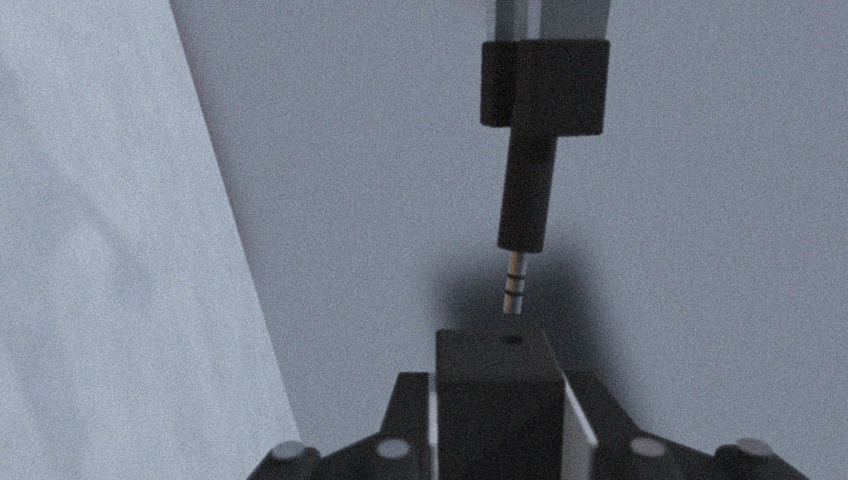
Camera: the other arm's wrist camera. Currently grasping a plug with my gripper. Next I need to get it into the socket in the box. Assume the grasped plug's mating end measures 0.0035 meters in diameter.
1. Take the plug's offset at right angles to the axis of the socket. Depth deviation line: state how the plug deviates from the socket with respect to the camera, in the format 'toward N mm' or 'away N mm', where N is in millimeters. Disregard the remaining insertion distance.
away 3 mm
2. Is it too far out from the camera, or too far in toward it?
Too far out from the camera, 3 mm.
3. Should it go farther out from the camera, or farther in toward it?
Farther in toward the camera, 3 mm.
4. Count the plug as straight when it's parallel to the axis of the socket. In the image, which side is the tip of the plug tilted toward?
Left
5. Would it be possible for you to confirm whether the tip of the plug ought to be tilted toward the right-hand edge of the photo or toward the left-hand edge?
It ought to be tilted toward the right-hand edge.
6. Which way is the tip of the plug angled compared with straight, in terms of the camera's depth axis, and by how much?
Toward the camera, 6°
